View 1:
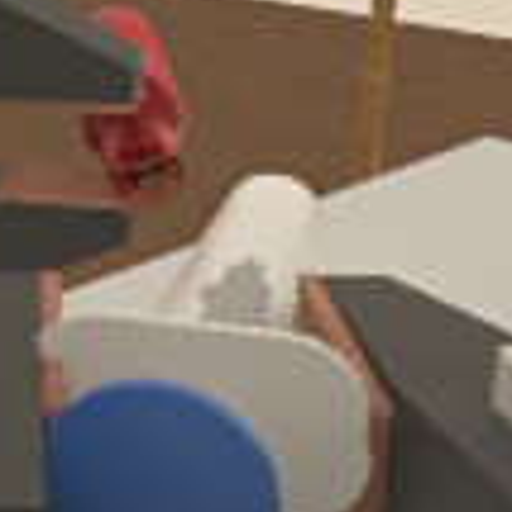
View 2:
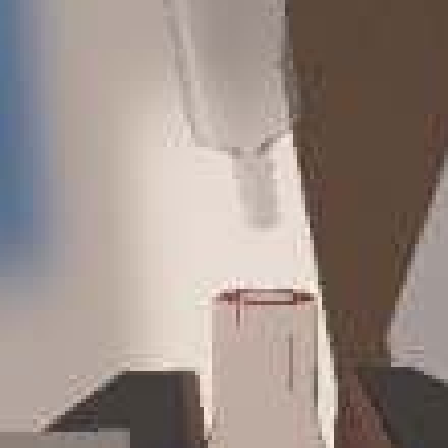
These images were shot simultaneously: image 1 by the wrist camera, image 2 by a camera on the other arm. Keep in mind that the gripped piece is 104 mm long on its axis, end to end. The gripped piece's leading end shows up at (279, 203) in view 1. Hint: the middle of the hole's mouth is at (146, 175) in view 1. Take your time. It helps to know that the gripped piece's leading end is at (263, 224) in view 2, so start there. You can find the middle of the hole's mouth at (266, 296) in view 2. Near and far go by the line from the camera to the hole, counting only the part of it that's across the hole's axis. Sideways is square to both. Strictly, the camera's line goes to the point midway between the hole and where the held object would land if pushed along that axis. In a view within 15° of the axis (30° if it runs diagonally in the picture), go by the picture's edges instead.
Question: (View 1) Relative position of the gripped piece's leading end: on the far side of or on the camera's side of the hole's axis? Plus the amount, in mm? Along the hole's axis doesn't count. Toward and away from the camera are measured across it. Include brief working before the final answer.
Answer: View 1: tip at (279, 203), hole at (146, 175)
View 2: tip at (263, 224), hole at (266, 296)
Let g be the gap along the axis, d the offset away from view 1's camera, and s the offset to the right in view 1
s ≈ 17.1 mm
In view 1 it looks 8.8 mm out along the axis: 0.38 g + 0.92 d - 0.12 s = 8.8
In view 2 it looks 9.1 mm out along the axis: 0.98 g + 0.09 d + 0.16 s = 9.1
Solving: g = 5.6 mm, d = 9.5 mm
=> far side, 9.5 mm

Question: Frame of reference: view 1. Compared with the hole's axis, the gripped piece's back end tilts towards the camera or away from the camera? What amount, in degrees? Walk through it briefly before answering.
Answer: Tip at (279, 203)
50 mm back along its center line: (243, 288)
If it were straight, that would be at (375, 386)
The difference has a component of 119.8 px towards the camera
At about 8.1 px/mm, that's 119.8 / 8.1 = 14.8 mm
Its back end leans asin(14.8 / 50) = 17° that way, so its tip points away from the camera
=> towards, 17°

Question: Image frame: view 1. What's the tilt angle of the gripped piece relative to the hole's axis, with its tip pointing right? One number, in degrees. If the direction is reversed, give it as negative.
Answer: 11

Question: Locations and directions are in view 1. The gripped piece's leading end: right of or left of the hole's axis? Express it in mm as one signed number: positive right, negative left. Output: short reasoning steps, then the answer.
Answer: Tip at (279, 203), hole at (146, 175)
Gap along the axis ≈ 5.7 mm
Pushed straight in, it lands at (271, 189)
Its miss has a component of 111.9 px right
Scale that way ≈ 6.54 px/mm
Offset = 111.9 / 6.54 = 17.1 mm
=> 17.1
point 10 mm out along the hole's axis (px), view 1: (152, 201)
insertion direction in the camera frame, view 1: [0.01, -0.32, 0.95]
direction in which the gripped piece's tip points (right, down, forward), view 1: [0.29, -0.11, 0.95]
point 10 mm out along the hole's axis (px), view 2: (266, 203)
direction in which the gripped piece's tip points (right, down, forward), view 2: [0.20, 0.89, 0.41]
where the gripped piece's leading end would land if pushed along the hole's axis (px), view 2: (263, 268)

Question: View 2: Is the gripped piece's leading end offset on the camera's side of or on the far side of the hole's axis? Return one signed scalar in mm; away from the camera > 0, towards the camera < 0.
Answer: 19.5

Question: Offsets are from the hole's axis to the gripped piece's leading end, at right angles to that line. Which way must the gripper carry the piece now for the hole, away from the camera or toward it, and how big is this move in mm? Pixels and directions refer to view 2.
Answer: Toward the camera, 19.5 mm.

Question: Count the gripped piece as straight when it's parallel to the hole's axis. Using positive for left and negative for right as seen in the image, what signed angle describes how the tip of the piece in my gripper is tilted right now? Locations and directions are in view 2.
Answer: -9°

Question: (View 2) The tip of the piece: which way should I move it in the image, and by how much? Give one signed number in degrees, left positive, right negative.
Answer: 9°
